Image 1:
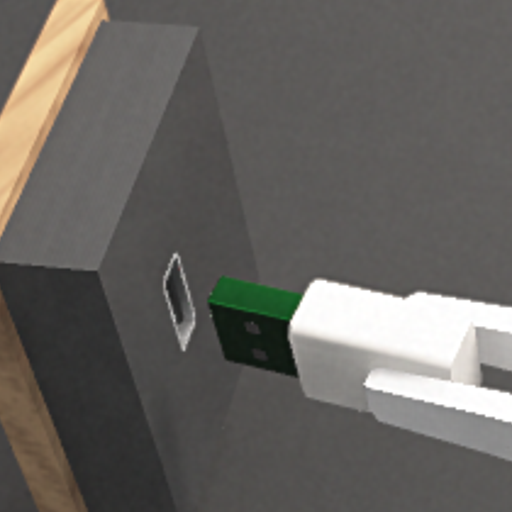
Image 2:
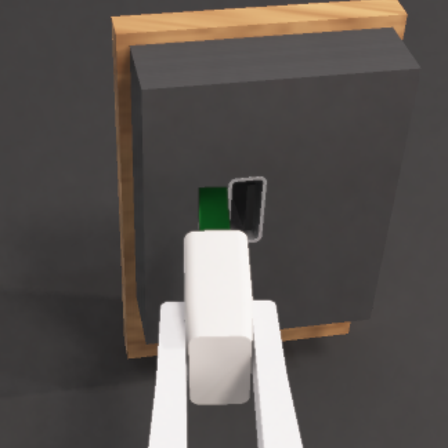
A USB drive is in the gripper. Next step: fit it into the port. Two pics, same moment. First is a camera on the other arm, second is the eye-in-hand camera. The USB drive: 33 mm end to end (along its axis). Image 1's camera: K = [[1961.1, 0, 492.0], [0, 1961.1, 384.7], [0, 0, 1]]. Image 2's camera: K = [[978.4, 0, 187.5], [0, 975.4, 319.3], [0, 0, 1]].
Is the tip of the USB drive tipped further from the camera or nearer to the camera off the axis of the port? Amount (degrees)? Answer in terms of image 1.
Further, 6°
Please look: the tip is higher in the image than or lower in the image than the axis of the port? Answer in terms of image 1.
Lower
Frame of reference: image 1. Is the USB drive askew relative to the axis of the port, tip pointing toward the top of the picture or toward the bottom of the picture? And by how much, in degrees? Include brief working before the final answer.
Tip at (222, 318)
30 mm back along its center line: (443, 370)
If it were straight, that would be at (454, 340)
The difference has a component of 30.3 px toward the bottom of the picture
At about 8.14 px/mm, that's 30.3 / 8.14 = 3.7 mm
Its back end leans asin(3.7 / 30) = 7° that way, so its tip points toward the top of the picture
So: Up, 7°
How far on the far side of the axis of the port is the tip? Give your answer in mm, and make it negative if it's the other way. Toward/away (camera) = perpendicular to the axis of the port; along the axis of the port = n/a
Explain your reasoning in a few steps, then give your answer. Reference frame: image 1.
Image 1: tip at (222, 318), port at (179, 302)
Image 2: tip at (212, 217), port at (245, 211)
Let g be the gap along the axis, d the offset away from image 1's camera, and s the offset downward in image 1
s ≈ 1.5 mm
In image 1 it looks 5.5 mm out along the axis: 0.95 g + 0.32 d = 5.5
In image 2 it looks -0.9 mm out along the axis: 0.64 g + 0.72 d + 0.28 s = -0.9
Solving: g = 9.1 mm, d = -10.0 mm
So: -10.0
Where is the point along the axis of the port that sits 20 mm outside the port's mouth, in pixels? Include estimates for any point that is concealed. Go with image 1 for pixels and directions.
(325, 316)
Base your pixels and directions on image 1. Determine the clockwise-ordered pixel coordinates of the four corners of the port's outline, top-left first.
(175, 254), (194, 319), (183, 348), (164, 284)
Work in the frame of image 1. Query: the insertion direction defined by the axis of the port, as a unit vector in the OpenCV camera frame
[-0.98, -0.10, 0.17]
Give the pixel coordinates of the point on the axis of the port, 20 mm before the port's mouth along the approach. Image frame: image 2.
(273, 289)
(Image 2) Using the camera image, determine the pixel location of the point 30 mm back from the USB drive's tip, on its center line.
(219, 355)
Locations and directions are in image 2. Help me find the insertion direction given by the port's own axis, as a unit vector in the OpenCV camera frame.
[-0.17, -0.69, 0.71]
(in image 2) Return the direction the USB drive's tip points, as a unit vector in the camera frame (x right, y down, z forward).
[-0.01, -0.69, 0.72]
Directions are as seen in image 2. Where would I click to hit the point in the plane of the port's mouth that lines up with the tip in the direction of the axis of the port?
(201, 182)
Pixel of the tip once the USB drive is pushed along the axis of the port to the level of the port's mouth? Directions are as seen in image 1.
(152, 311)
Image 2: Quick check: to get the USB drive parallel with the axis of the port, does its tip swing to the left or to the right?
Left
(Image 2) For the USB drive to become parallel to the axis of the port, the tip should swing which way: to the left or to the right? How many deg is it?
Left, 9°
